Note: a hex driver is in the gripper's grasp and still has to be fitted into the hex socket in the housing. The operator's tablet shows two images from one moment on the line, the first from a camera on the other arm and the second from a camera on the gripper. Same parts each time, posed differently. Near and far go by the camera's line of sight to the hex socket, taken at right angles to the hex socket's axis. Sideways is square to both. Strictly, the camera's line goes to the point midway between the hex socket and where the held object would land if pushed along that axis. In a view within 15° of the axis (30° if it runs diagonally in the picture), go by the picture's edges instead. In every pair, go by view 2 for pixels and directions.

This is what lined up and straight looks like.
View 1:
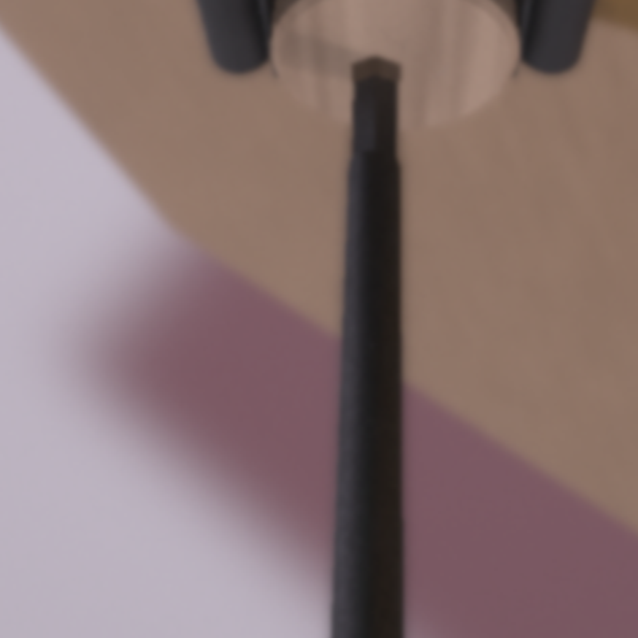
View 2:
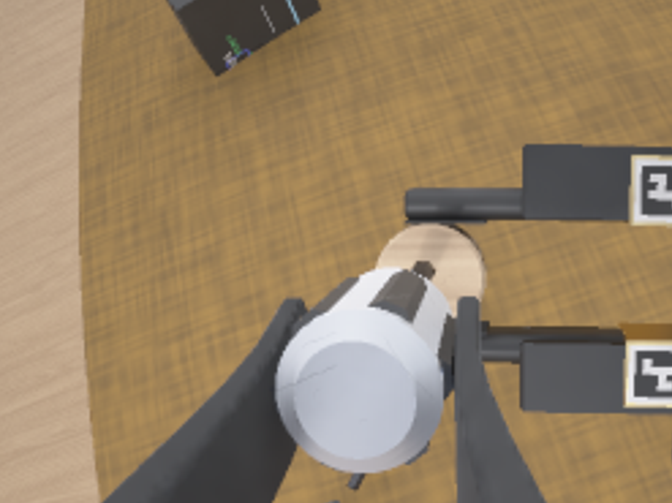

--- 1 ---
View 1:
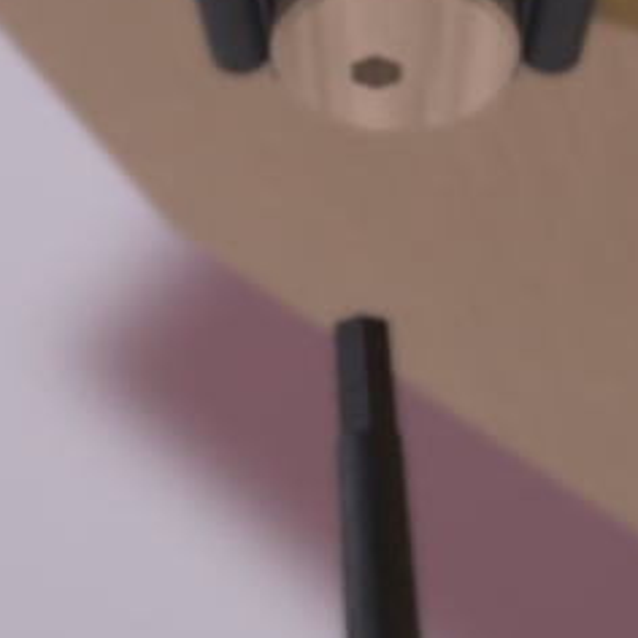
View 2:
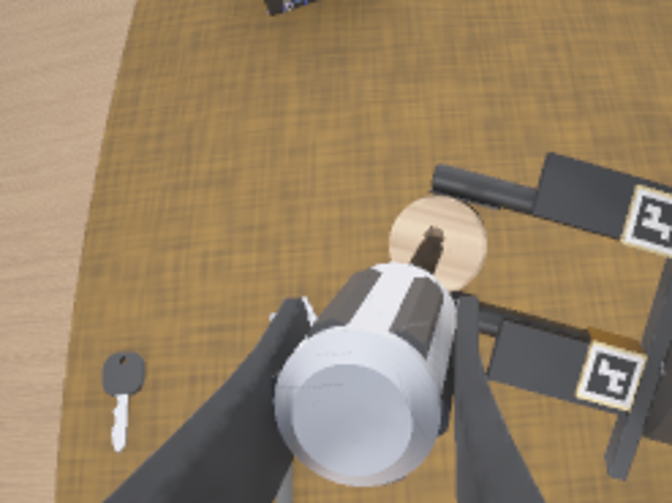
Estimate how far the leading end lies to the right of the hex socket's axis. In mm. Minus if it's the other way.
+1.4

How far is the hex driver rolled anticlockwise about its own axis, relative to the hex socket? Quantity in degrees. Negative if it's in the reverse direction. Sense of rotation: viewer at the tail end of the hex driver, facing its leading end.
-2

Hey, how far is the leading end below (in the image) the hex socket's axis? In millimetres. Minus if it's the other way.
-0.6
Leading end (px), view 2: (432, 245)
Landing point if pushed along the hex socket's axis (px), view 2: (439, 234)
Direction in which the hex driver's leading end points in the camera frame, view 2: [0.03, -0.32, 0.95]

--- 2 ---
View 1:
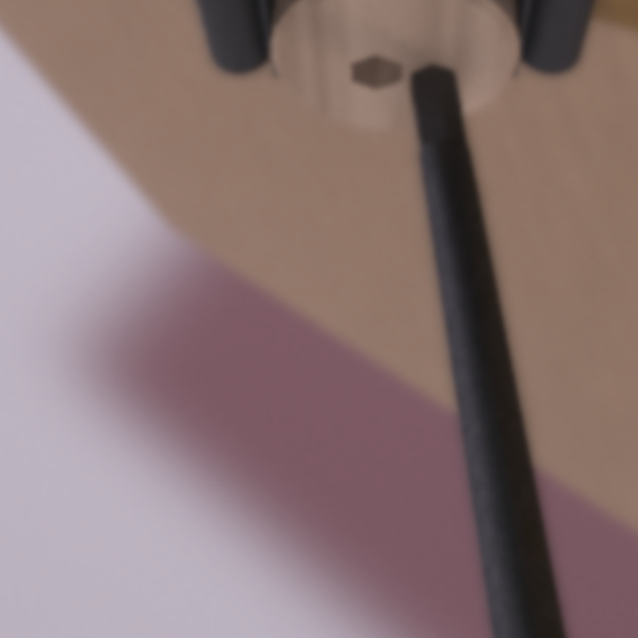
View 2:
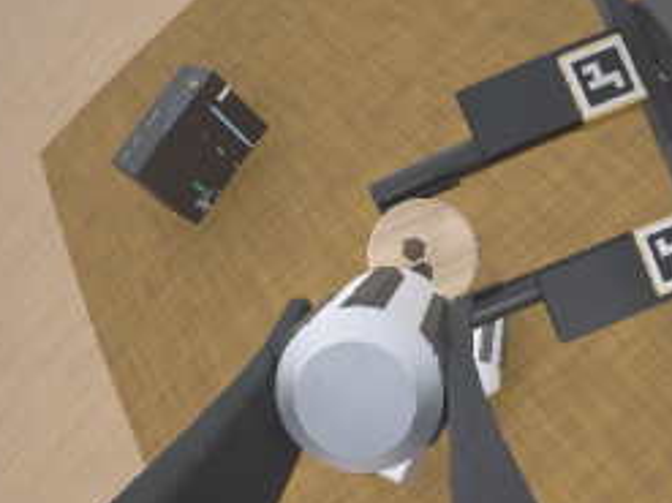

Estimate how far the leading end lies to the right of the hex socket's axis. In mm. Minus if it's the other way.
+2.2

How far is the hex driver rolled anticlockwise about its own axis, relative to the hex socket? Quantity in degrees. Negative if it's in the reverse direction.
-2

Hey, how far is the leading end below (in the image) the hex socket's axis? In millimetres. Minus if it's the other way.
+5.8
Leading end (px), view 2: (422, 272)
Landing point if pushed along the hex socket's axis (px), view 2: (422, 272)
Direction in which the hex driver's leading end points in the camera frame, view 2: [0.00, -0.24, 0.97]

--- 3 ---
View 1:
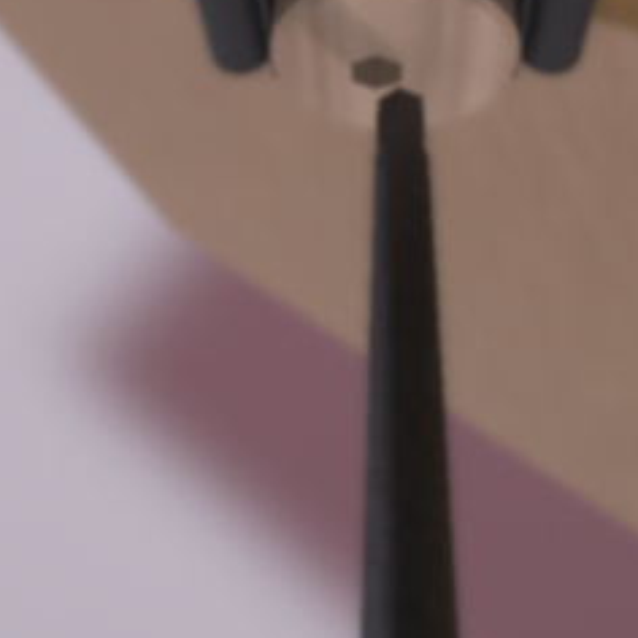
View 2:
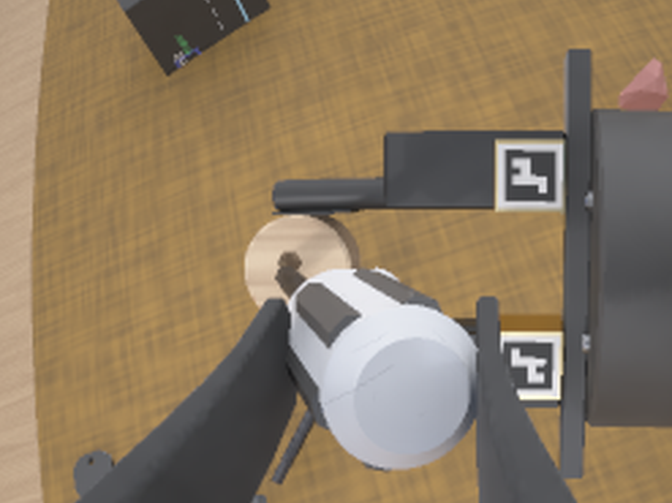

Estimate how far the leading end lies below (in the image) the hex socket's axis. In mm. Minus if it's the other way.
+2.5

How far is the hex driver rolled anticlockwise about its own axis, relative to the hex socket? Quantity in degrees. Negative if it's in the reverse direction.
+5
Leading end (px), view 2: (285, 276)
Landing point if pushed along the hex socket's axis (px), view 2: (290, 273)
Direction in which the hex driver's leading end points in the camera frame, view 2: [-0.37, -0.22, 0.90]

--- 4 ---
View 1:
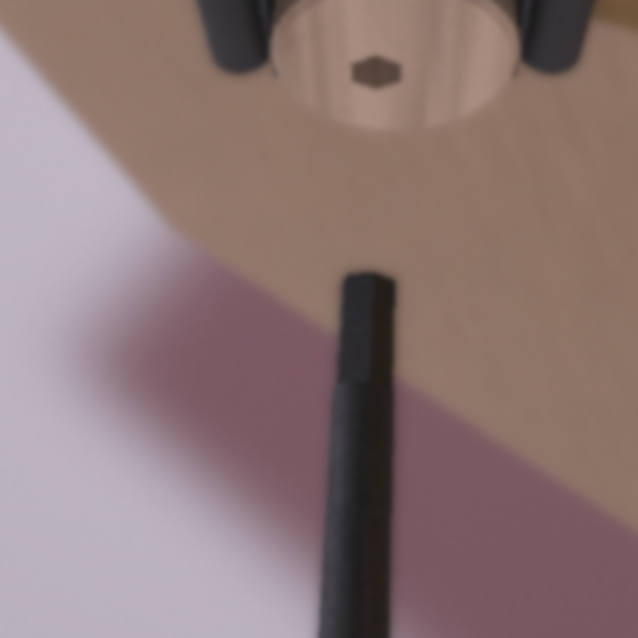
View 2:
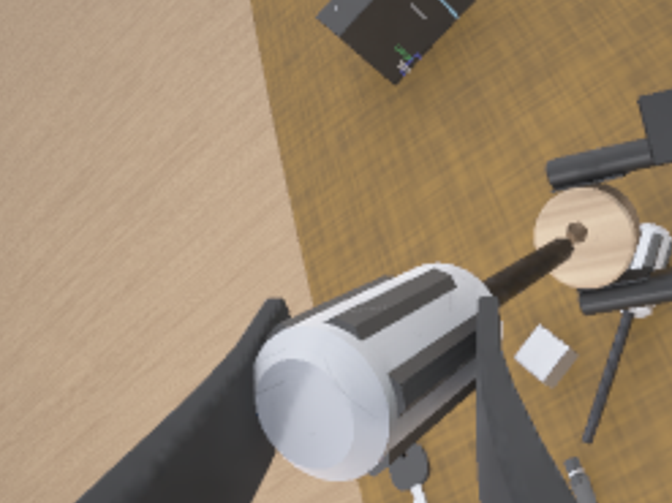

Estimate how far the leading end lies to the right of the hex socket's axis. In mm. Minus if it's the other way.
+1.1

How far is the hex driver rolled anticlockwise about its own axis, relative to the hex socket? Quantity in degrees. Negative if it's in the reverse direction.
-11

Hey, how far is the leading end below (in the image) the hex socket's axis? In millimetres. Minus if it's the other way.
-0.7
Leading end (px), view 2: (563, 248)
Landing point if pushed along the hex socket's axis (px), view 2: (580, 230)
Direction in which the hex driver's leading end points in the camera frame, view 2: [0.38, -0.30, 0.87]
